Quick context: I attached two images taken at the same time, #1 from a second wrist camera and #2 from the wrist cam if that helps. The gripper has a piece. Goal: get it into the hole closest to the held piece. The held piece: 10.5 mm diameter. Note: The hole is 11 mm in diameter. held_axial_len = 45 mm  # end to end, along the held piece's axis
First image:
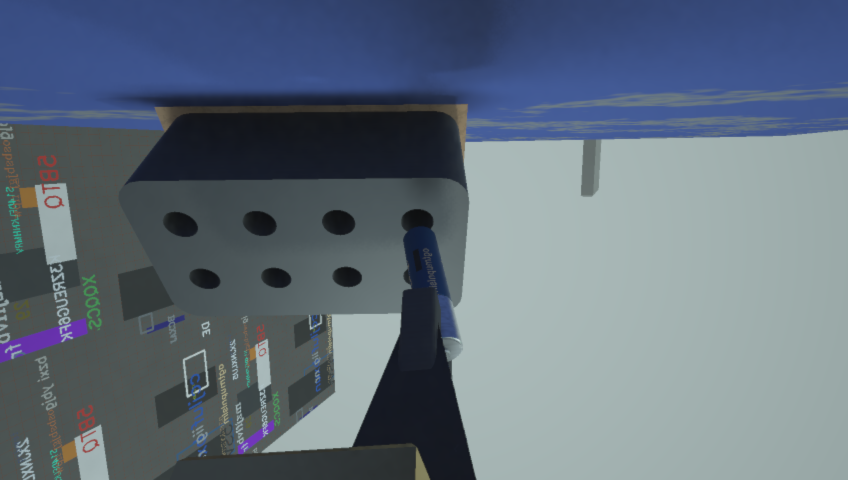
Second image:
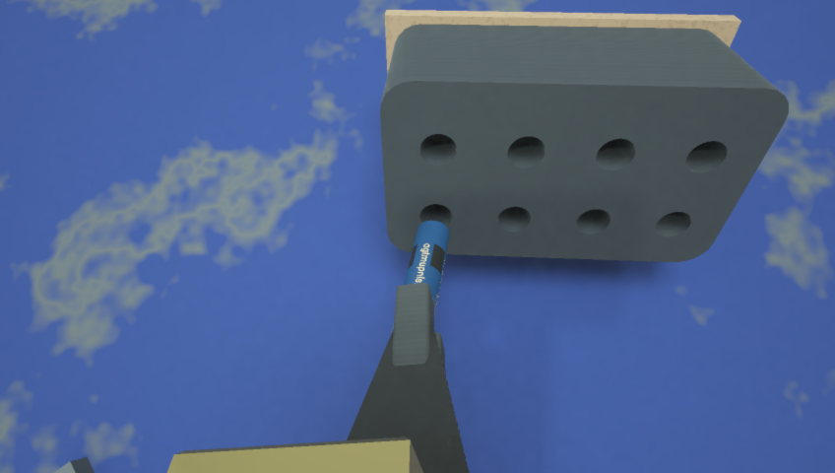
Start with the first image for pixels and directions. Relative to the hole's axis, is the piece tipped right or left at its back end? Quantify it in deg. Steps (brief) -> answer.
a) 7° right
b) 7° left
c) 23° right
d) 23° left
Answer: Tip at (419, 238)
20 mm back along its center line: (428, 283)
If it were straight, that would be at (420, 284)
The difference has a component of 8.6 px right
At about 3.47 px/mm, that's 8.6 / 3.47 = 2.5 mm
Its back end leans asin(2.5 / 20) = 7° that way, so its tip points left
Answer: a
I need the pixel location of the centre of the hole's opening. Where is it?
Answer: (417, 221)
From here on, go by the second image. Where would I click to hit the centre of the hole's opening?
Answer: (435, 216)
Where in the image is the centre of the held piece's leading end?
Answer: (433, 231)
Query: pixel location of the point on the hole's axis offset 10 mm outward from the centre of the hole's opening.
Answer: (435, 237)
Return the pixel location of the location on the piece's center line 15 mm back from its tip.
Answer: (426, 265)
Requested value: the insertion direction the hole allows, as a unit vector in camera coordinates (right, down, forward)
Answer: [0.05, -0.68, 0.73]
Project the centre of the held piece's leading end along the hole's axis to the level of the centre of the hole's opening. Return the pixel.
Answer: (434, 216)
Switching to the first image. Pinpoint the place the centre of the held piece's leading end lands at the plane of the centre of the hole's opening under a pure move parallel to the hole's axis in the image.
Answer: (419, 222)
